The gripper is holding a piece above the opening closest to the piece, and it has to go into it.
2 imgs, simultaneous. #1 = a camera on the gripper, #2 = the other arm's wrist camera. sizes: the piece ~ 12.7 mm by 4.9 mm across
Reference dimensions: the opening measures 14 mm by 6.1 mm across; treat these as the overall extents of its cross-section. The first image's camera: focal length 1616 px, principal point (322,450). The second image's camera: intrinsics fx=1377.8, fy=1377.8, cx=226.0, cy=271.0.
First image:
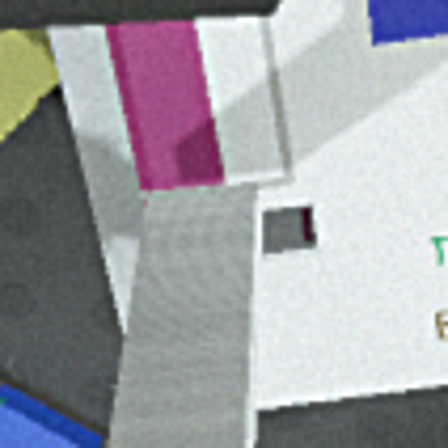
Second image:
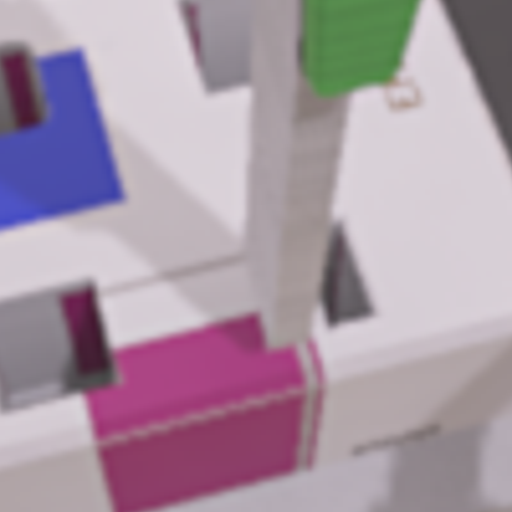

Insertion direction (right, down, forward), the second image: [0.01, 0.46, 0.89]
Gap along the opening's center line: 7 mm
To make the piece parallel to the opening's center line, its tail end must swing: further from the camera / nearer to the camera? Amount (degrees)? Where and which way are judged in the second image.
1° further
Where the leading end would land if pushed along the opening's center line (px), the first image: (206,174)
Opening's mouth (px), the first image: (258,236)
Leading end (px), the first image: (205,205)
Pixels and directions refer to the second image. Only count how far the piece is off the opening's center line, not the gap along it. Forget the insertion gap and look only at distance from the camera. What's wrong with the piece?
Too close to the camera.
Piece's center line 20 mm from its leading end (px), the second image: (284,215)
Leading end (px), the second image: (276,296)
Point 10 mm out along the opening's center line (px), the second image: (341,232)
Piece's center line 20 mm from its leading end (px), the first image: (196,299)
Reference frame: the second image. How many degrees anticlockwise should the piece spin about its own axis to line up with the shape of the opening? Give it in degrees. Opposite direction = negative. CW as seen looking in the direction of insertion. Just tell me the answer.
2
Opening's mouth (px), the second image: (335,271)
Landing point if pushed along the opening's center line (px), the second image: (275,323)
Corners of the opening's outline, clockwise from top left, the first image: (197,222), (311,206), (318,250), (206,265)
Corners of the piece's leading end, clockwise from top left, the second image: (242,252), (283,244), (311,340), (270,349)
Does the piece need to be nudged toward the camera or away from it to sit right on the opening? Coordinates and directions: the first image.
Away from it
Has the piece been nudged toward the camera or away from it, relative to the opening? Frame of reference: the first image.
Toward it
